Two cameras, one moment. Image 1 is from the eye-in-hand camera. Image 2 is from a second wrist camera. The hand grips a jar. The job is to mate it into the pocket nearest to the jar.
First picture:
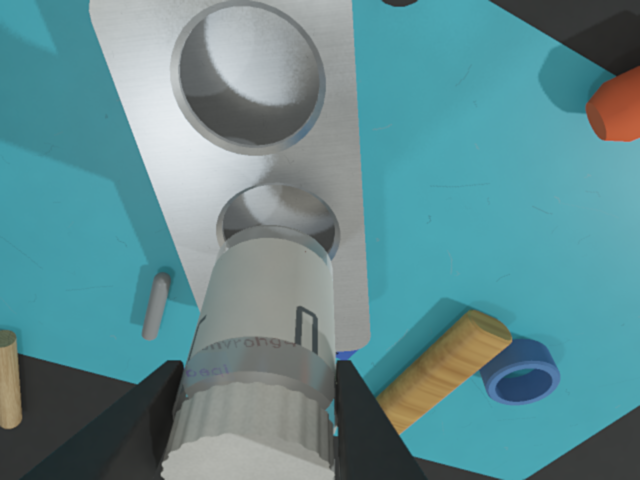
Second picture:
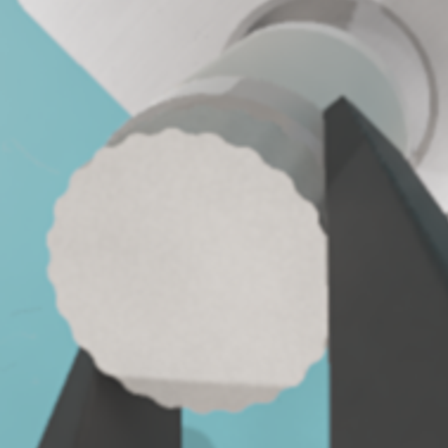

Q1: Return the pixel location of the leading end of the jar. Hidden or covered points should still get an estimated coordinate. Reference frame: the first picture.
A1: (274, 268)
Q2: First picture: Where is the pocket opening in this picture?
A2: (278, 236)
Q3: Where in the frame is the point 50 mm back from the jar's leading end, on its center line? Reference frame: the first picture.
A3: (259, 393)
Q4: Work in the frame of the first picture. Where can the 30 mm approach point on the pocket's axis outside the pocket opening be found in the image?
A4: (271, 290)
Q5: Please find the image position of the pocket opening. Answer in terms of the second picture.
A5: (323, 101)
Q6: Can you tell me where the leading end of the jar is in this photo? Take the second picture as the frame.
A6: (305, 126)
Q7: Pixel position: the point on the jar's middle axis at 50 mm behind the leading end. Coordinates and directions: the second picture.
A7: (234, 217)
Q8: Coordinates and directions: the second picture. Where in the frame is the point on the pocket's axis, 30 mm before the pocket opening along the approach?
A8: (292, 141)
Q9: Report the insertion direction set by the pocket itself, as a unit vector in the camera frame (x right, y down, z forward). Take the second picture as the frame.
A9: [0.26, -0.36, 0.90]
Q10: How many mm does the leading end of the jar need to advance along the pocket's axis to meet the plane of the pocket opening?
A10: 19.2 mm
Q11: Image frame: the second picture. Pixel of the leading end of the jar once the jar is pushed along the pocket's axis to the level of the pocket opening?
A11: (324, 102)
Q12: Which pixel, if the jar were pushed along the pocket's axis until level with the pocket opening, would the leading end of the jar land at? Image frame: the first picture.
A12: (278, 236)
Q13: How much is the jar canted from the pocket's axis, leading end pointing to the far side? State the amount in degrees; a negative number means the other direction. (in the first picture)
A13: 0.0
